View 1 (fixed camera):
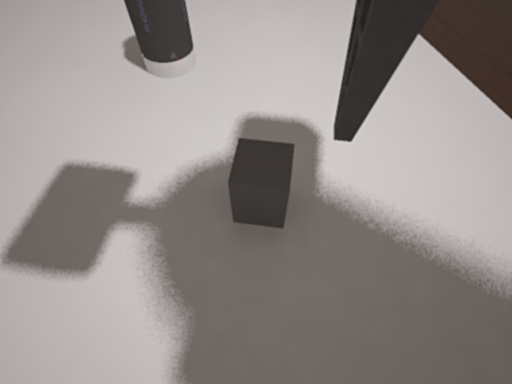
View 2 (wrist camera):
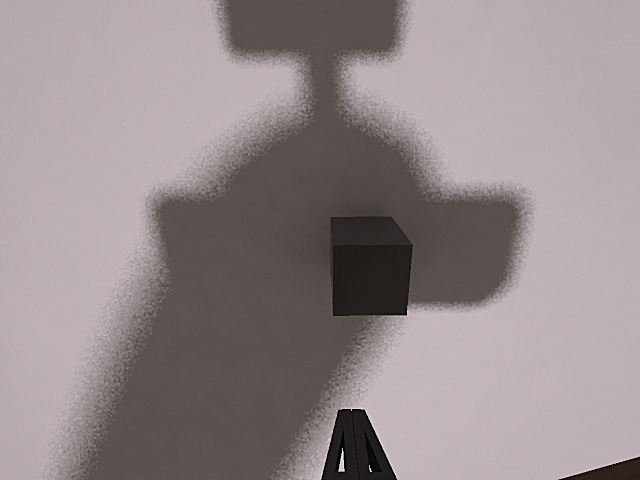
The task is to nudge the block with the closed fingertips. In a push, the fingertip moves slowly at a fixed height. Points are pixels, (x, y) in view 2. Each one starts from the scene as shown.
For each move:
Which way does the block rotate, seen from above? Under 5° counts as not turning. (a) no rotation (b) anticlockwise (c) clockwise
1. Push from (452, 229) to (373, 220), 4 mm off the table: b
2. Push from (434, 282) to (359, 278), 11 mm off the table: c
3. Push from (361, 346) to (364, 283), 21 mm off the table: a
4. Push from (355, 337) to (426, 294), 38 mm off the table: b
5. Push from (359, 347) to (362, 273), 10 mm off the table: a
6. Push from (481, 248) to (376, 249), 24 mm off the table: b
